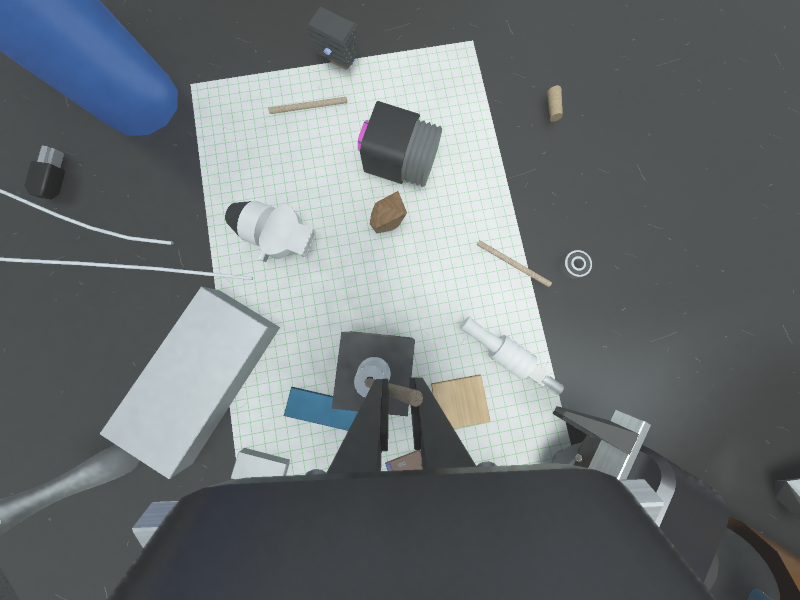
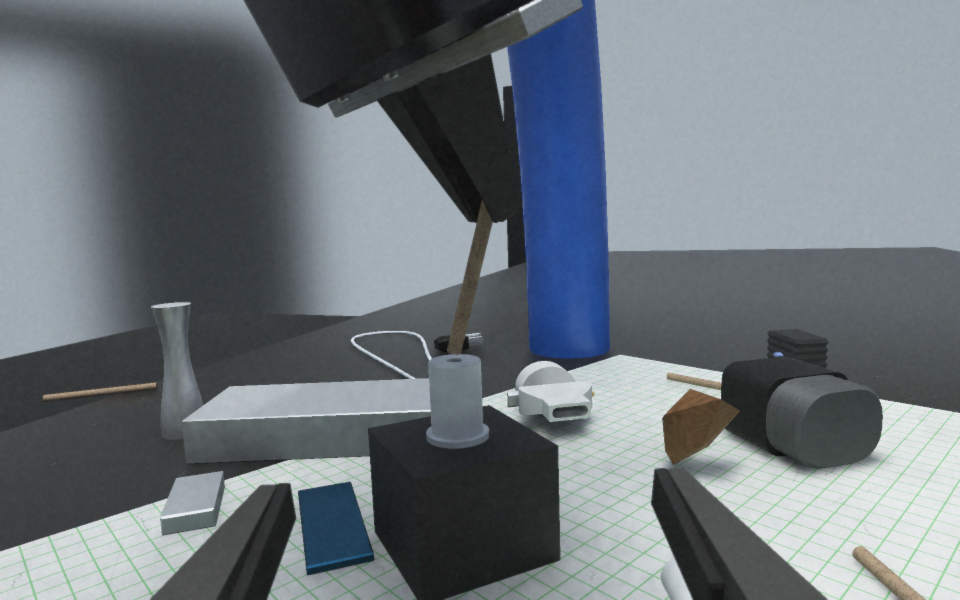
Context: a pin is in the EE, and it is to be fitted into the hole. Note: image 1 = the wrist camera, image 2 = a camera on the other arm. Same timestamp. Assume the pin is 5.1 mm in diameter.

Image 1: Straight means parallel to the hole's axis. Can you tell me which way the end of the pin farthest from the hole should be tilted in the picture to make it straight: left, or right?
Left

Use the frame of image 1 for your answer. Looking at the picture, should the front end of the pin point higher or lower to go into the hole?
higher
